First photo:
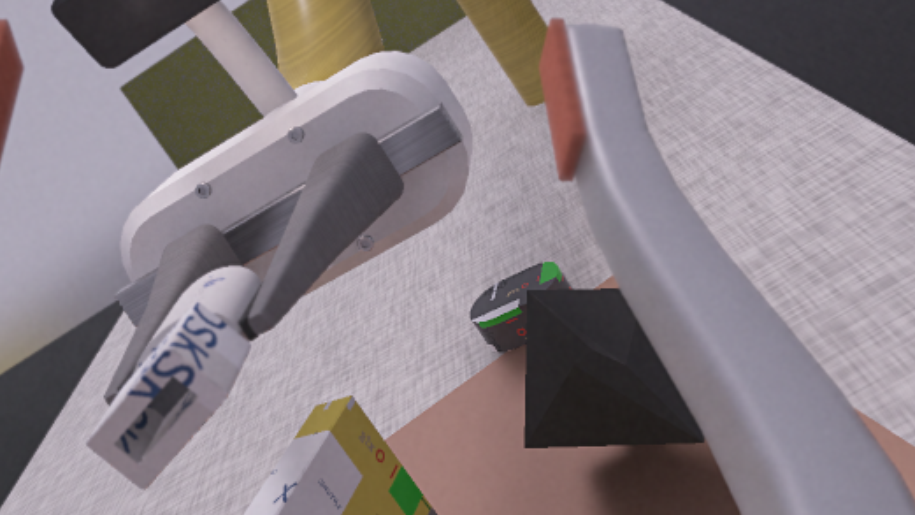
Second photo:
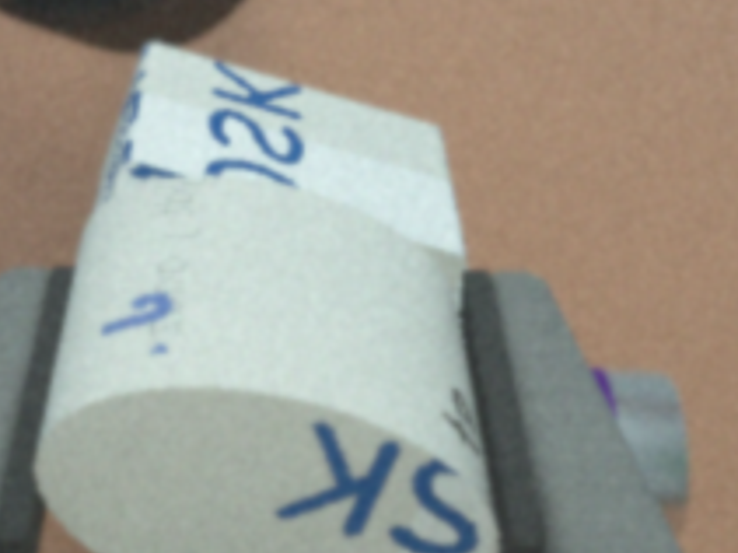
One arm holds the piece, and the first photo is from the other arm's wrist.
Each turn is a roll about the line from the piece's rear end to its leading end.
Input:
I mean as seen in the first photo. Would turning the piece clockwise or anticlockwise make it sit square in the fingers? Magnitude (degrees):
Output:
18° clockwise
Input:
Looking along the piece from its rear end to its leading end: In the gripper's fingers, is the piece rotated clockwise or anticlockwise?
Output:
clockwise
